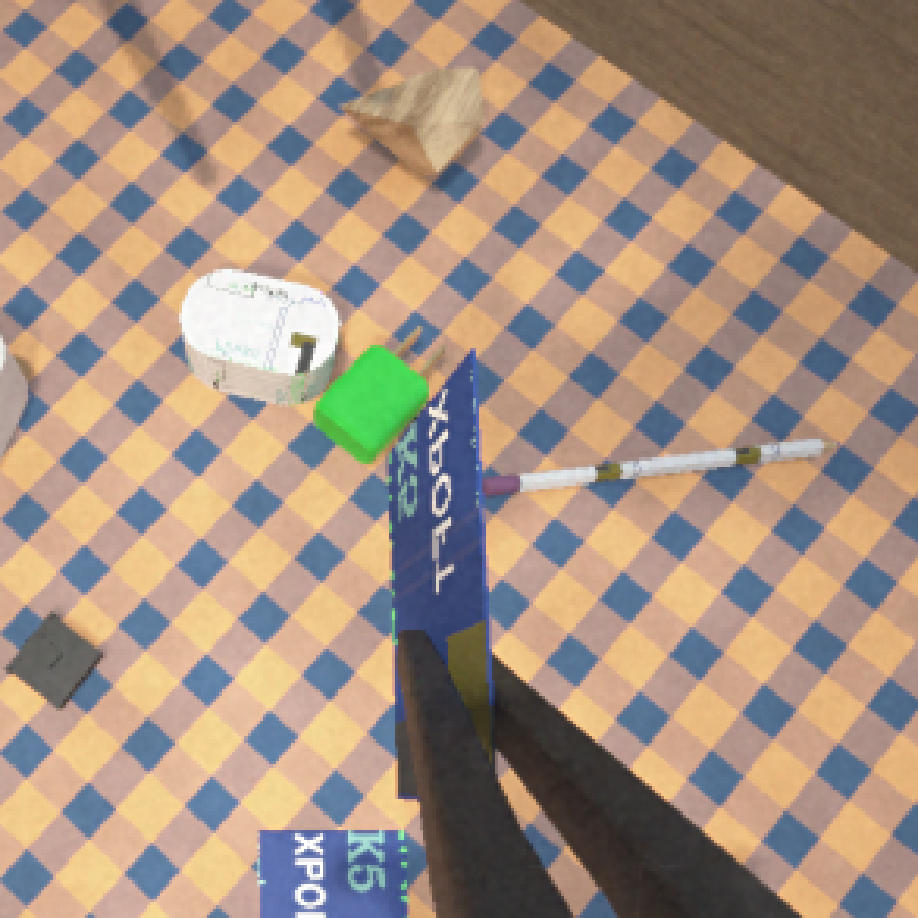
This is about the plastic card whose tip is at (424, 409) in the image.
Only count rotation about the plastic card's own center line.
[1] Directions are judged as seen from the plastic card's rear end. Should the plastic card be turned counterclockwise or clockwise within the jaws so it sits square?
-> counterclockwise
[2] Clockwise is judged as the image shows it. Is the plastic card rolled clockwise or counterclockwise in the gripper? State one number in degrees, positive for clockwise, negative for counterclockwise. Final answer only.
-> 7.1
